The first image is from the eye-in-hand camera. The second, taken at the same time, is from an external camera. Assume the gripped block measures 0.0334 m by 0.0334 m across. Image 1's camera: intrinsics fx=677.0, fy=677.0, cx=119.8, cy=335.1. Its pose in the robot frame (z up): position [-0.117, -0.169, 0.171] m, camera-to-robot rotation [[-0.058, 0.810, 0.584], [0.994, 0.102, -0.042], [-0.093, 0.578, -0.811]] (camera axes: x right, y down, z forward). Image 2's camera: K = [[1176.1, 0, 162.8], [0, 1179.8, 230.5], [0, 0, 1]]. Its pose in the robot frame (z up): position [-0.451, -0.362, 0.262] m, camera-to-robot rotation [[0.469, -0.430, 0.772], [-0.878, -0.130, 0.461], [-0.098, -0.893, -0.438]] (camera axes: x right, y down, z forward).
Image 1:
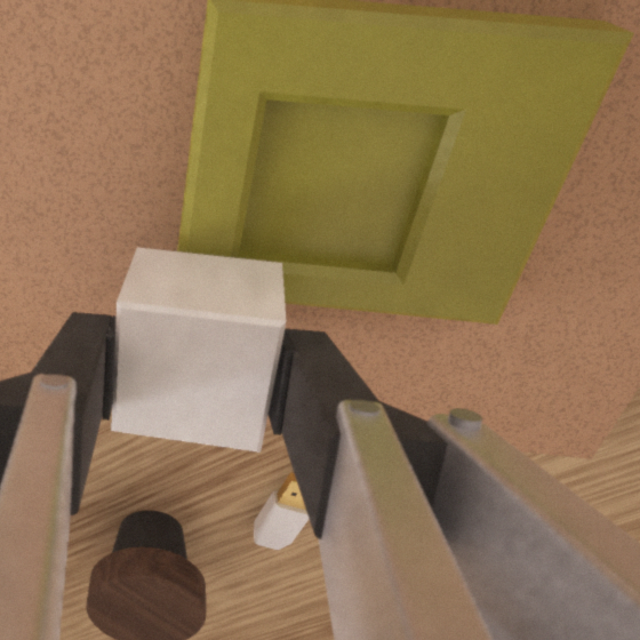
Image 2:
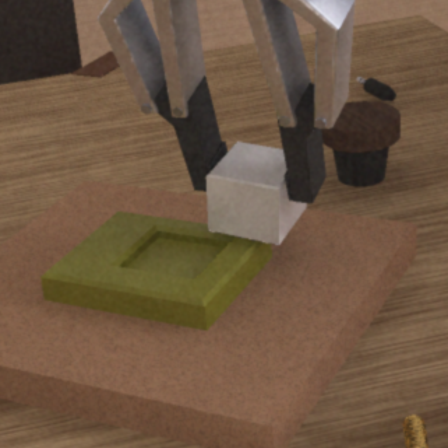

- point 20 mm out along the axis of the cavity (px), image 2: (169, 208)
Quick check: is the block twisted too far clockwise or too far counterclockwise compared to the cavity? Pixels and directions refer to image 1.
counterclockwise
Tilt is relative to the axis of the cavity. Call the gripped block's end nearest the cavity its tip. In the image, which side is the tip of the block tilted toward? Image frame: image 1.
Right
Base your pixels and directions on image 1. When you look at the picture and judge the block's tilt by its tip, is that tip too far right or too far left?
The tip is too far right.
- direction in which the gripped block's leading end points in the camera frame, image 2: [0.06, 0.85, 0.53]
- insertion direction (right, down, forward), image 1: [0.09, -0.58, 0.81]
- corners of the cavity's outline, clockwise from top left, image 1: (267, 102), (452, 118), (397, 277), (238, 261)
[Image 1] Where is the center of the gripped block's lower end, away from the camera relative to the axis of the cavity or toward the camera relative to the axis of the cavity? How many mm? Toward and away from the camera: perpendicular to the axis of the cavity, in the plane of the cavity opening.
23.3 mm away
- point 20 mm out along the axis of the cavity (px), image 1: (354, 238)
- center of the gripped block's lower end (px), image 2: (258, 220)
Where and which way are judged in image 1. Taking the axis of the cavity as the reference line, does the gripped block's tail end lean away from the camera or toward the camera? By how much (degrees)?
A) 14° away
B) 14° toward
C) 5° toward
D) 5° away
C
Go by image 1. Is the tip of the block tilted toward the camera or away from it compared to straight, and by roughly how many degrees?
Away from the camera, 5°
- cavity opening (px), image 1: (337, 195)
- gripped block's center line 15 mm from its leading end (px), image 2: (257, 191)
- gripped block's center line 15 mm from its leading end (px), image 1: (196, 348)
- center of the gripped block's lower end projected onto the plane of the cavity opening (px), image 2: (258, 225)
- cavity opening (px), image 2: (174, 250)
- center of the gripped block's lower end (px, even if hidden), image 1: (201, 315)
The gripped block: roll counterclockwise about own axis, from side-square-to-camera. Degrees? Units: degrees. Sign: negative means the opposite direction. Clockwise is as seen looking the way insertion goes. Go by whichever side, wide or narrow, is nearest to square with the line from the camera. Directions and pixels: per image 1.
1
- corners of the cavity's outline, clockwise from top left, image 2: (116, 263), (157, 226), (230, 237), (192, 276)
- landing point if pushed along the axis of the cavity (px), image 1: (201, 310)
